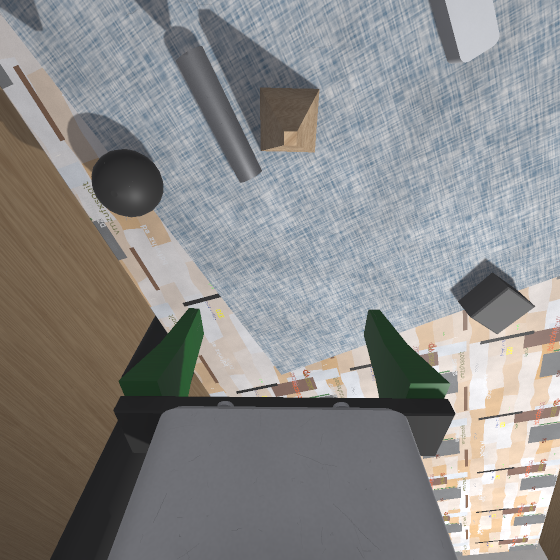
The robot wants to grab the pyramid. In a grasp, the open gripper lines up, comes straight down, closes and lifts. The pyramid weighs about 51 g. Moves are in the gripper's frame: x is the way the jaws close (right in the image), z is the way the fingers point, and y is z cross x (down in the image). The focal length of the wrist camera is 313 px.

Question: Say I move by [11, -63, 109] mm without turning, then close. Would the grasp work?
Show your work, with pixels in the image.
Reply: Open fingertips: [242, 137] and [360, 137]
Their height above the table: 75 mm
Way in: clear.
The fingers overlap it by 19 mm from their tips.
Width at the pads: 16 mm
Once gripped, the pads press on it about 10° from head-on.
Weight: about 51 g
Center of mass: [289, 125], 1 mm horizontally from the middle of where it's gripped
The pads can hold that.
Answer: Yes
